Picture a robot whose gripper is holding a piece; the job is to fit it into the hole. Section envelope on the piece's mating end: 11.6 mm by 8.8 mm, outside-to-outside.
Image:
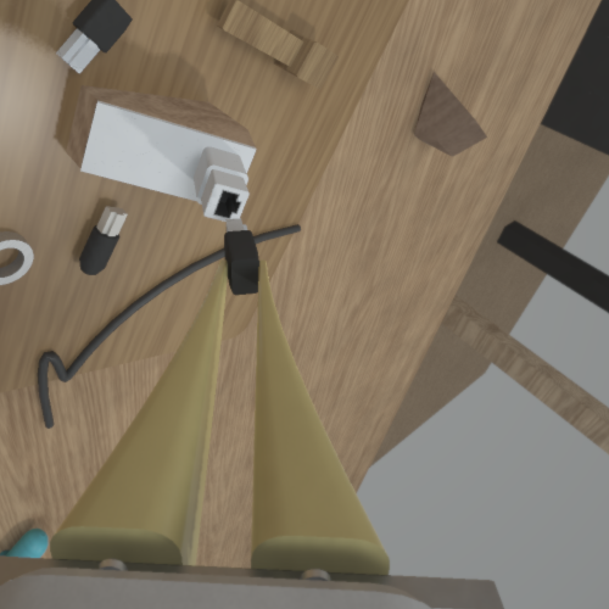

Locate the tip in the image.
[233, 230]
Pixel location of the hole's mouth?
[226, 204]
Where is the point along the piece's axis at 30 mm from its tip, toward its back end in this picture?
[243, 269]
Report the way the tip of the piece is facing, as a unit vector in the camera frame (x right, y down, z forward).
[-0.12, -0.49, 0.86]
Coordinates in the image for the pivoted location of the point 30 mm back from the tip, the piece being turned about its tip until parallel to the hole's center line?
[243, 269]
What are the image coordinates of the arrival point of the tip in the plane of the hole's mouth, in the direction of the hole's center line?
[229, 216]
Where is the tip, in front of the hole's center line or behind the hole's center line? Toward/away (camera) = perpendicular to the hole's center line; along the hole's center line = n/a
Behind
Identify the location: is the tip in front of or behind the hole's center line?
Behind
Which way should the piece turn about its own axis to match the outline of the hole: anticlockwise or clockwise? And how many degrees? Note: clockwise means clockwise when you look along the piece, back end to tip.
Clockwise, 21 degrees
